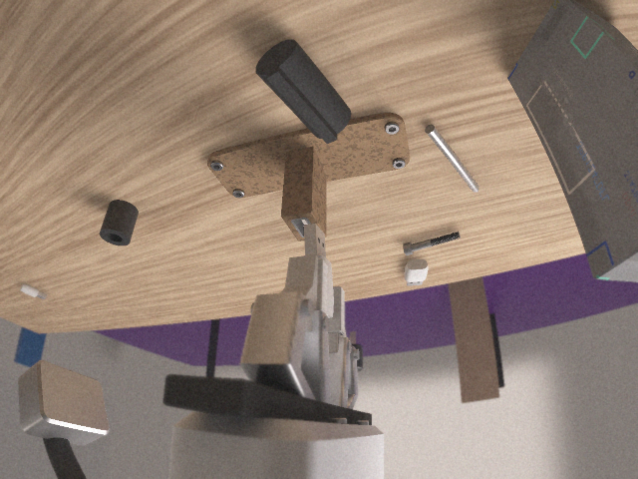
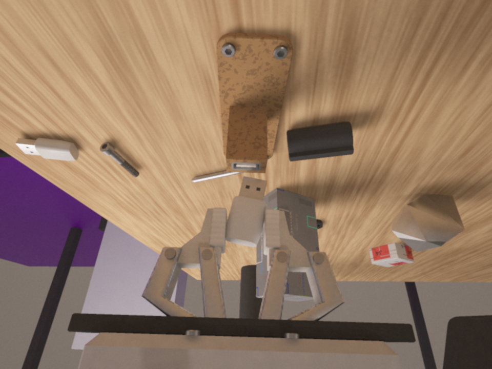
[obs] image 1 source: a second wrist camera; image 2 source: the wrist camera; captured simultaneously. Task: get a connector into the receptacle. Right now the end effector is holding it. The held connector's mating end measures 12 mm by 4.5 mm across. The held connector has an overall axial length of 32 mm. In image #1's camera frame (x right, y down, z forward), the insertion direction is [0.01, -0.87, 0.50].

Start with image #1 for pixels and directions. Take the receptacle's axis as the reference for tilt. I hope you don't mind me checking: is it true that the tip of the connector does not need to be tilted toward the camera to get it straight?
Yes

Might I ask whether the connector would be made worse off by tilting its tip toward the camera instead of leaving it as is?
Yes

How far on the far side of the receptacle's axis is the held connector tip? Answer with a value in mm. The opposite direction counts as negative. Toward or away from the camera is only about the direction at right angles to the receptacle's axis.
-6.3

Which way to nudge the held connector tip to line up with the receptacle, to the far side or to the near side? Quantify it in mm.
far side, 6.3 mm
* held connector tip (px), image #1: [314, 229]
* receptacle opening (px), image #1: [304, 228]
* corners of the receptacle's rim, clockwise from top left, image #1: [293, 220], [305, 218], [315, 234], [303, 236]
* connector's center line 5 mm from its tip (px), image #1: [315, 241]
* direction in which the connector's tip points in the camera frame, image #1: [-0.06, -0.94, 0.34]
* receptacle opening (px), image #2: [246, 166]
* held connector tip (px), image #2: [255, 180]
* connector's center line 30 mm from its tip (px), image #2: [241, 237]
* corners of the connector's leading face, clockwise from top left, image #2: [243, 175], [267, 180], [266, 184], [243, 180]
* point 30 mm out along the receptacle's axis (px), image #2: [244, 224]
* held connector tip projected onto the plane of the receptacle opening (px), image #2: [255, 172]
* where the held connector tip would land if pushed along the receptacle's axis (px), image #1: [314, 219]
